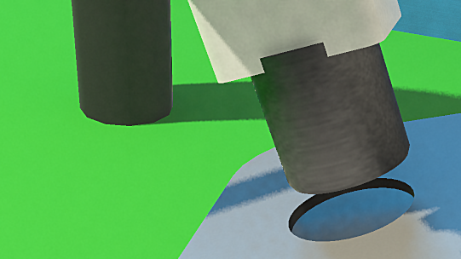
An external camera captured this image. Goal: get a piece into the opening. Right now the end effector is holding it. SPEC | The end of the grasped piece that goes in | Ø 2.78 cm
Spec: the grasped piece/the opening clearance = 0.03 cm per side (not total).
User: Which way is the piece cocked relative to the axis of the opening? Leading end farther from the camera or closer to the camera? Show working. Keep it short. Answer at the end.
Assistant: If it were straight, the piece would be seen about 67° from end-on
It's seen about 72° from end-on
Its rear end leans 72 - 67 = 5° farther from the camera, so its leading end points closer to the camera
=> Closer
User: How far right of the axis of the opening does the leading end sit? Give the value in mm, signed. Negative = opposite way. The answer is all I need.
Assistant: 2.3
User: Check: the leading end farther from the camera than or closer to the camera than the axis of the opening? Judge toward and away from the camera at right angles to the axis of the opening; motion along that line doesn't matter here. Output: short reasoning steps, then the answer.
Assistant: Leading end at (350, 167), opening at (350, 208)
Gap along the axis ≈ 7.8 mm
Pushed straight in, it lands at (358, 198)
Its miss has a component of 6.9 px farther from the camera
Scale that way ≈ 1.91 px/mm
Offset = 6.9 / 1.91 = 3.6 mm
=> Farther
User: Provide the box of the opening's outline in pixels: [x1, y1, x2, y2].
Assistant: [288, 178, 414, 241]
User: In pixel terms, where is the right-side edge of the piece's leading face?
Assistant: (407, 148)
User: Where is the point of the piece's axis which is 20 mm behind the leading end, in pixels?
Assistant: (322, 81)
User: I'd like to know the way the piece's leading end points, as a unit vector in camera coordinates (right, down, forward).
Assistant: [0.29, 0.88, 0.38]
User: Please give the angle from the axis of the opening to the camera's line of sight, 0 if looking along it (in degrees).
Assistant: 65
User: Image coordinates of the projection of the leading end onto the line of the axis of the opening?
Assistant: (342, 176)
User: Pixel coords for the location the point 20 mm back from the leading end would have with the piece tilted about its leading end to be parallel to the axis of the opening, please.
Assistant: (326, 82)
